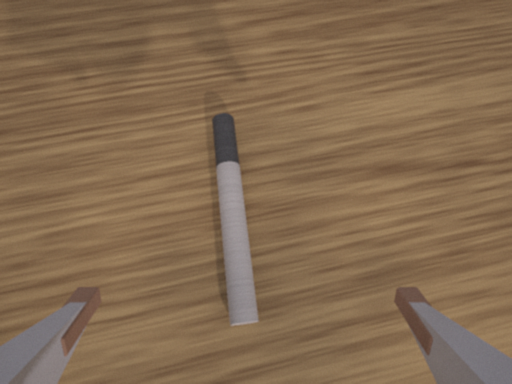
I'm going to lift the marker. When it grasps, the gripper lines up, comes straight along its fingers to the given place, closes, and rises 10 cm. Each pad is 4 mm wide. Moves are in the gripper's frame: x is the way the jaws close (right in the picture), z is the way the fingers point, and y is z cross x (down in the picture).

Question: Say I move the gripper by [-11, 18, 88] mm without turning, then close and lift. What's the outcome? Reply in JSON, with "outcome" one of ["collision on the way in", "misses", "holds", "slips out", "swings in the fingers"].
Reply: {"outcome": "holds"}

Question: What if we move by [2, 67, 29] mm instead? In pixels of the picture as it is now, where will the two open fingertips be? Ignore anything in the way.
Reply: [148, 367] and [355, 366]

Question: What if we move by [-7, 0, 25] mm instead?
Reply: [110, 257] and [355, 257]
